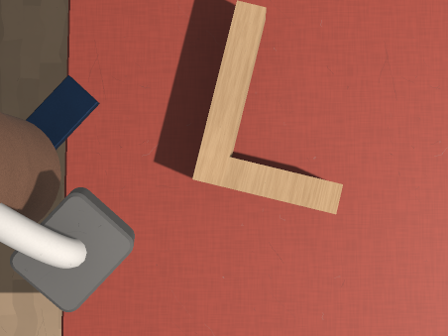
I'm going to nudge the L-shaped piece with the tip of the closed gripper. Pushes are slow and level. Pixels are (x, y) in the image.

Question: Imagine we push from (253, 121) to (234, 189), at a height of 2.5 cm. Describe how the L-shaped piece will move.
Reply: It slides along with almost no turn.
